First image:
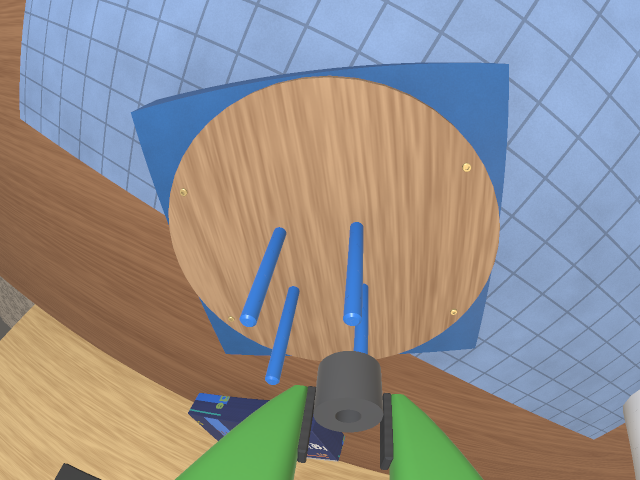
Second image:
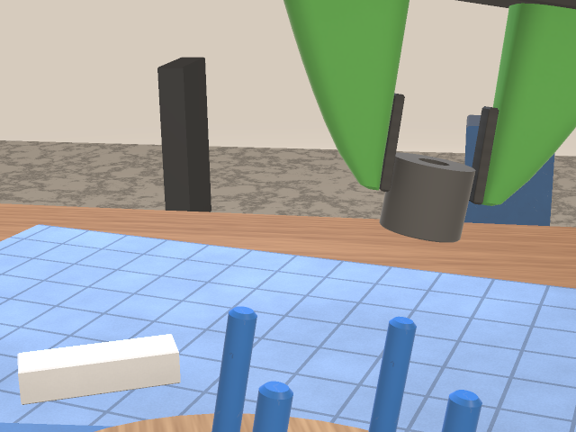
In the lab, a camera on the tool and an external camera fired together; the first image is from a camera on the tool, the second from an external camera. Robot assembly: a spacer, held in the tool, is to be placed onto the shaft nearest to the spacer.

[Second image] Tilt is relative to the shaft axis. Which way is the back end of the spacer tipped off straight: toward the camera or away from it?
The back end is tipped away from the camera.
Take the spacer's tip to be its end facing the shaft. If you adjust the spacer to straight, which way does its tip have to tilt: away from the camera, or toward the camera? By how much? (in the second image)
Away from the camera, 3 degrees
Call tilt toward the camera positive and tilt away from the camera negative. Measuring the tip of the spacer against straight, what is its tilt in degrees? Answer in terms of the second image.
+3°
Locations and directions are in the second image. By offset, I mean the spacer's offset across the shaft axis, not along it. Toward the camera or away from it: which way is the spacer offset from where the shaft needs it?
Away
